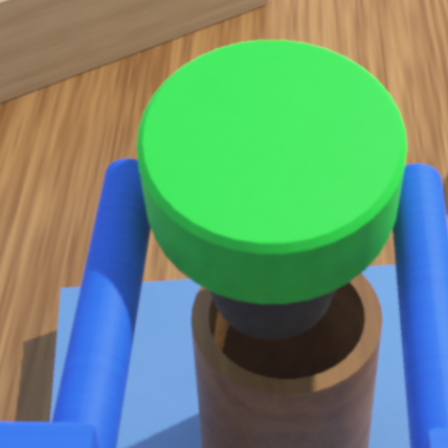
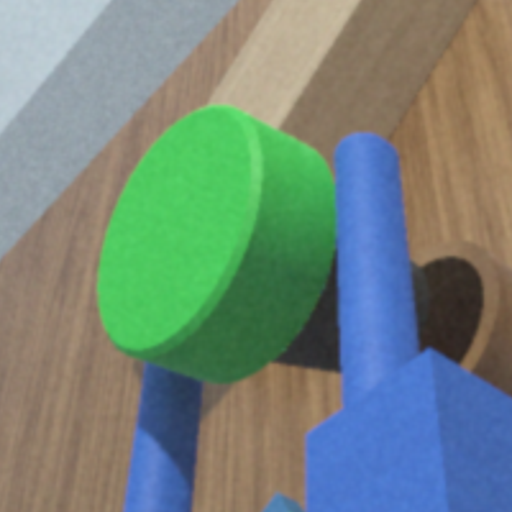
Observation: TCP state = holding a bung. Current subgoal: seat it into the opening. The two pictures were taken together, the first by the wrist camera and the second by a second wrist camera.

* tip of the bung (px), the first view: (272, 285)
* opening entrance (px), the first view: (286, 314)
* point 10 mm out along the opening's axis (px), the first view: (287, 276)
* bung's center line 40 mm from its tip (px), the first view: (272, 142)
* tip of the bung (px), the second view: (381, 315)
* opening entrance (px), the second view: (420, 330)
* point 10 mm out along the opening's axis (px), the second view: (375, 302)
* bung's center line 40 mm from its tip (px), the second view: (180, 230)
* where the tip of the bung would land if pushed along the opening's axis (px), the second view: (409, 332)
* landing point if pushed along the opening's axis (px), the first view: (272, 308)

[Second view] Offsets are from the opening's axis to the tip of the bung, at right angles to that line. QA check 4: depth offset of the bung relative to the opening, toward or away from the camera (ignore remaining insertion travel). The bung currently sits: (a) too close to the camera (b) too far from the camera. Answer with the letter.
b

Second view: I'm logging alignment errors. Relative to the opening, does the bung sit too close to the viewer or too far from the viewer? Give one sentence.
It sits too far from the viewer.

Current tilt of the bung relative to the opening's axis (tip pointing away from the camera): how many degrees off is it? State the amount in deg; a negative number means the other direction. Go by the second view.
9.2

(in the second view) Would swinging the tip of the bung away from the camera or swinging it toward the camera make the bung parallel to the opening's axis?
toward

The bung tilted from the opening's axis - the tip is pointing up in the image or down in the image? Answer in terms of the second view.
up

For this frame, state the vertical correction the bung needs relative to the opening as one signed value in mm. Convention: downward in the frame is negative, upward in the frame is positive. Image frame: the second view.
+1.3 mm

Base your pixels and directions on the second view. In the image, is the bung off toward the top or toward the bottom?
Bottom

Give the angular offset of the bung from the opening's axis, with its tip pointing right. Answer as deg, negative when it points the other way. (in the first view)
-0.1
